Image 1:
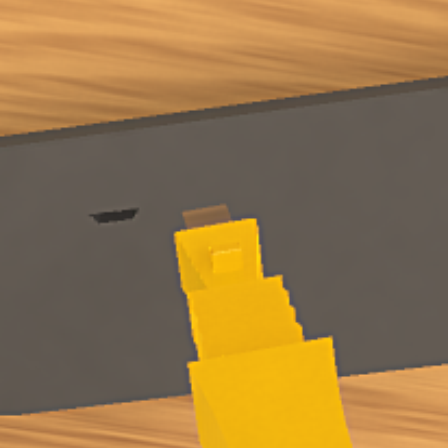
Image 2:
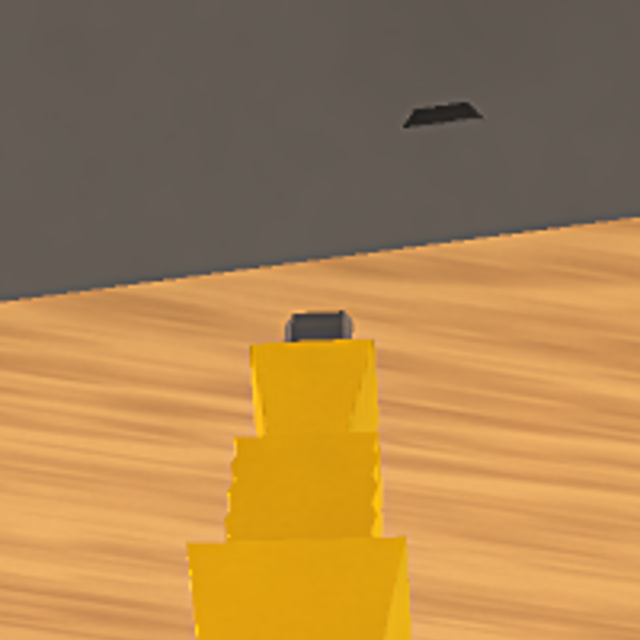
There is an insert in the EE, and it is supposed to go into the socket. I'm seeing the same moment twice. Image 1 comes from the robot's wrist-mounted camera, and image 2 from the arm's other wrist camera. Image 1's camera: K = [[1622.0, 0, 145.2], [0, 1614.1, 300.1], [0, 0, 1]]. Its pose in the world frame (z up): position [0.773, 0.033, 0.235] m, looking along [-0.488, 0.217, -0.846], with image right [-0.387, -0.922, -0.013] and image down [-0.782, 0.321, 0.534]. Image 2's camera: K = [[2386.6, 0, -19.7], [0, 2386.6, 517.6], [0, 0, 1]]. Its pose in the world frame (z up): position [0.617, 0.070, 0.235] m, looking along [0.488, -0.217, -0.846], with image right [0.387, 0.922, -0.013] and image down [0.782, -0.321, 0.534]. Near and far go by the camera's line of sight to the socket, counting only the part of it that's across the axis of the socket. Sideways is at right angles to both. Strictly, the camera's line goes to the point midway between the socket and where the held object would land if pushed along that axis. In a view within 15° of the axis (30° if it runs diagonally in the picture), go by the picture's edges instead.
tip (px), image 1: (204, 210)
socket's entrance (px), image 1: (115, 217)
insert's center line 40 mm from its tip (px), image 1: (278, 430)
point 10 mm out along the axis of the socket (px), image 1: (112, 261)
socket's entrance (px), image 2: (442, 114)
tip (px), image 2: (319, 316)
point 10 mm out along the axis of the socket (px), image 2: (463, 171)
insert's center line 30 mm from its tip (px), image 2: (302, 562)
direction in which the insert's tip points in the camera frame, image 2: [0.15, -0.55, 0.82]
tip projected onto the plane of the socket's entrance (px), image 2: (298, 226)
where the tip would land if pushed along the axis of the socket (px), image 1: (201, 147)

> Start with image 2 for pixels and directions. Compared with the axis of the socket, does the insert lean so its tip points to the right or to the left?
right

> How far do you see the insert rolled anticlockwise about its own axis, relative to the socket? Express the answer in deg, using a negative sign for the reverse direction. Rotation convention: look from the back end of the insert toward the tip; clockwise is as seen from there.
-1

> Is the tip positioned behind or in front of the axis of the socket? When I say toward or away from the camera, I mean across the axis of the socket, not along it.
behind
